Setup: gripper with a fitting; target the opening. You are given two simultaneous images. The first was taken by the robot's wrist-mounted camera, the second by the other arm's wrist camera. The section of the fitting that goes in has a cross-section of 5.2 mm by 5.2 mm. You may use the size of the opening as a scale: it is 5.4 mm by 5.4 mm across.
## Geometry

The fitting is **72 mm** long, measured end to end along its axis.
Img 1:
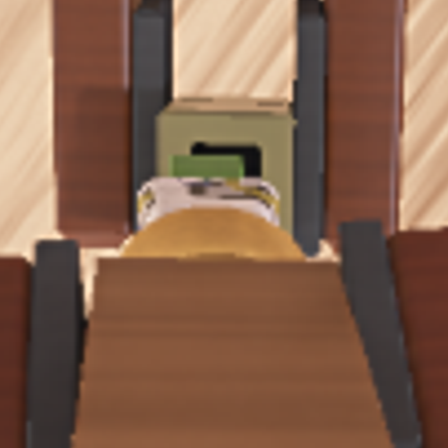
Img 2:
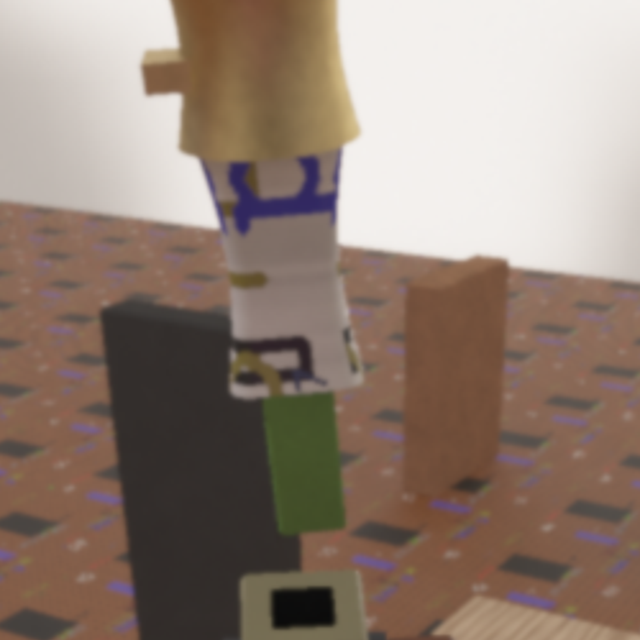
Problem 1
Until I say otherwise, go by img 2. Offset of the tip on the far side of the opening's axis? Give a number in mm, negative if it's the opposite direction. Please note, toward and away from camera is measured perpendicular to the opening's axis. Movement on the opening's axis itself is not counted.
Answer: 0

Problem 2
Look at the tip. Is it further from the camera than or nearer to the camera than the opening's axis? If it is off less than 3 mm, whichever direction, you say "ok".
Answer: ok

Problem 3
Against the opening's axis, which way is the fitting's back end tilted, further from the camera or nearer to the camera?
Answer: Further

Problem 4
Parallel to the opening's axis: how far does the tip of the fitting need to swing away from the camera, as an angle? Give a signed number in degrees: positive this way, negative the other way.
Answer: 7

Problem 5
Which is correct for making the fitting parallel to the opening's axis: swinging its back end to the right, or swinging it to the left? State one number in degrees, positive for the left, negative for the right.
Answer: -3

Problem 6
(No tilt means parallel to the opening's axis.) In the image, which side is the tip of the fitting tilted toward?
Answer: Right

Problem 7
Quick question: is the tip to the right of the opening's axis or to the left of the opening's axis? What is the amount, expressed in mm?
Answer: 1 mm right
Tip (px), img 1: (205, 189)
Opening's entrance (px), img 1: (225, 179)
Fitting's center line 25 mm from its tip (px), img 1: (212, 276)
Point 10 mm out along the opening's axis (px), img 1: (221, 191)
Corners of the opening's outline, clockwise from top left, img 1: (190, 142), (261, 144), (260, 215), (189, 214)
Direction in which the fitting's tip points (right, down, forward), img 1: [-0.11, -0.36, 0.93]
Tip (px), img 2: (312, 517)
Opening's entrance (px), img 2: (302, 607)
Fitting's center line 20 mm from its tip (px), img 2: (282, 251)
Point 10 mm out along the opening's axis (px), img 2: (296, 506)
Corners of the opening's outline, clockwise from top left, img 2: (269, 588), (333, 585), (337, 626), (271, 630)
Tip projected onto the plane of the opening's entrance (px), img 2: (316, 606)
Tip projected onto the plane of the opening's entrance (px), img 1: (210, 178)
